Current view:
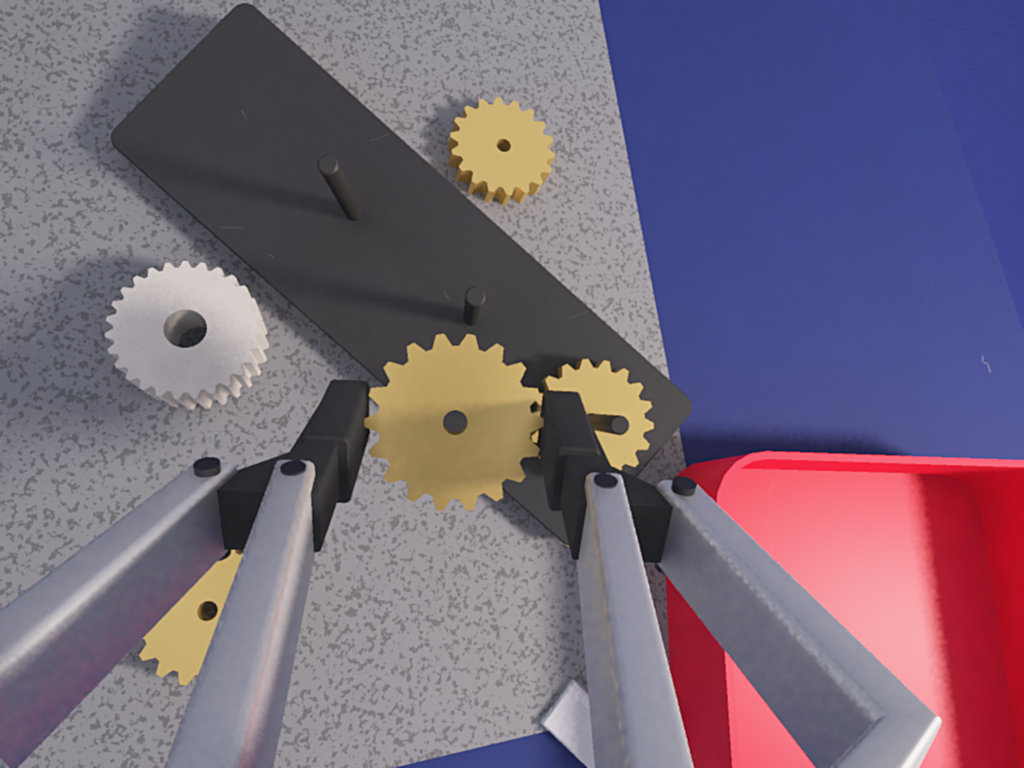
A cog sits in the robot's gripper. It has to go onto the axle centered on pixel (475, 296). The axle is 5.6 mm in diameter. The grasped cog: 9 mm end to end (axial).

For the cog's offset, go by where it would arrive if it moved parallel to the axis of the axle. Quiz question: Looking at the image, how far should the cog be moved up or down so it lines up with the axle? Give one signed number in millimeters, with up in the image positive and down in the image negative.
+33.9 mm
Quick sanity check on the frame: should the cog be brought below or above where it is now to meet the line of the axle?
Above
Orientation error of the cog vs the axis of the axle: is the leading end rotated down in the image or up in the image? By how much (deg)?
Up, 2°
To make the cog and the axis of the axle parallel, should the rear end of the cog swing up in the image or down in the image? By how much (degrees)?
Up, 2°
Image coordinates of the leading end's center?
x=454, y=420
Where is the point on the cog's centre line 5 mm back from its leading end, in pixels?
x=455, y=421
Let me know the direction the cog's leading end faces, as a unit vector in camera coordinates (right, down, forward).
[-0.09, 0.00, 1.00]
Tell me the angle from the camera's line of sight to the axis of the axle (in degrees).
10°
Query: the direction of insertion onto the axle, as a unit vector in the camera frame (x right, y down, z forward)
[-0.08, 0.03, 1.00]
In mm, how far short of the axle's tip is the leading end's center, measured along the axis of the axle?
Unclear when looking along the axis: roughly 11 to 30 mm. A side view would settle it.
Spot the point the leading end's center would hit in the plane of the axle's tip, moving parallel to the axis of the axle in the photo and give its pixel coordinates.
x=455, y=418
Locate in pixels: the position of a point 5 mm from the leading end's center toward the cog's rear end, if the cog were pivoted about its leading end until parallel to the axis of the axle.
x=454, y=420
